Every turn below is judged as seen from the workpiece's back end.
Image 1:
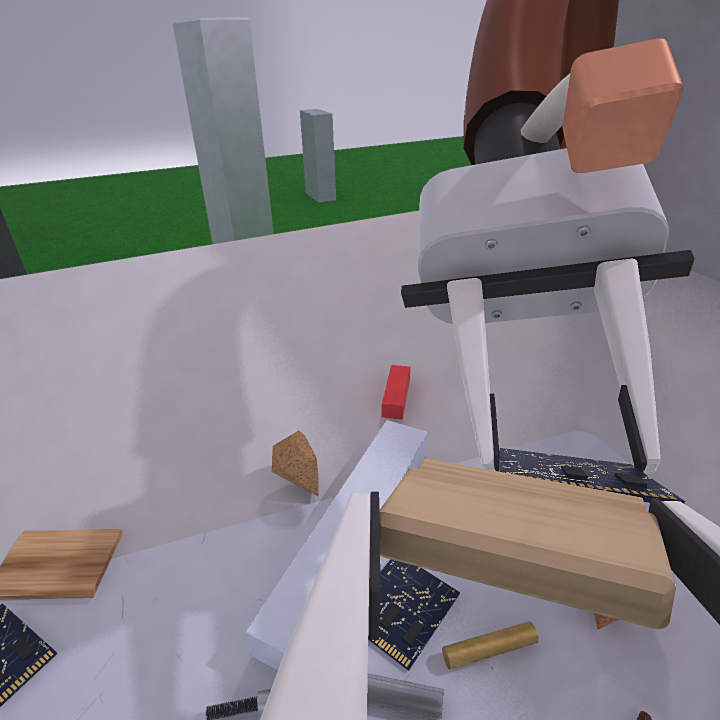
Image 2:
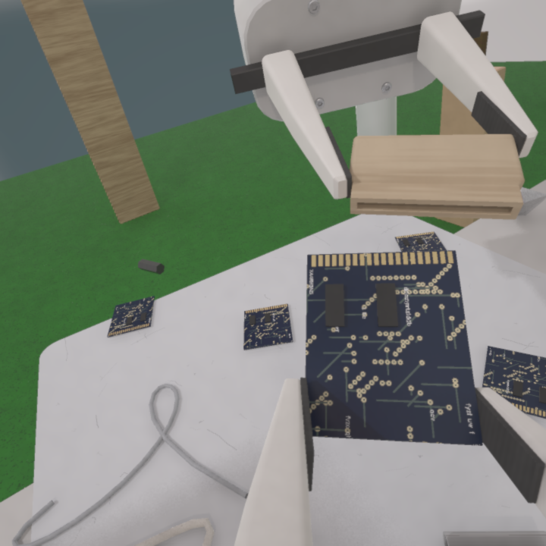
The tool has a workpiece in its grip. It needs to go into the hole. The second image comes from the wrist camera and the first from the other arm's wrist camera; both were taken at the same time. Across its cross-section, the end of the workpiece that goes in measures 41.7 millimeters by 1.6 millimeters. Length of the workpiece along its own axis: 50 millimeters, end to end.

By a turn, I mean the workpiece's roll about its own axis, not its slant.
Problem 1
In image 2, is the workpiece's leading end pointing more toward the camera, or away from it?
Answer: away
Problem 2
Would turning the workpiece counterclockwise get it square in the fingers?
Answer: no
